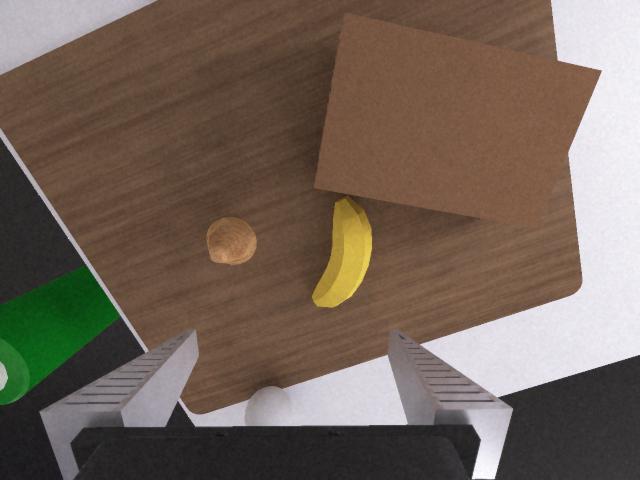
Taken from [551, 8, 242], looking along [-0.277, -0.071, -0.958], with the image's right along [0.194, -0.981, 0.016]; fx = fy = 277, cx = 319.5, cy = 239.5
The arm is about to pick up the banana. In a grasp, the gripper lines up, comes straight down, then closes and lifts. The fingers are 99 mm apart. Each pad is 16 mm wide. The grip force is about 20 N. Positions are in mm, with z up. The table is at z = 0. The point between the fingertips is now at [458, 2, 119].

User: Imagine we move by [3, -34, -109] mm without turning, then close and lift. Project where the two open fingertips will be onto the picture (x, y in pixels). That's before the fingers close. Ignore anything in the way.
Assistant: [285, 267] and [394, 268]

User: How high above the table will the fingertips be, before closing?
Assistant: 9 mm

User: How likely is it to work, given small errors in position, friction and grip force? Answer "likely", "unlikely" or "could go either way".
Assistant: likely

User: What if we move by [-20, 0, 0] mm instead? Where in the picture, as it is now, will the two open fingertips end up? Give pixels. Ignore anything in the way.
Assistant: [194, 374] and [379, 373]

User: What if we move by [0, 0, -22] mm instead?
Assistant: [212, 319] and [379, 318]
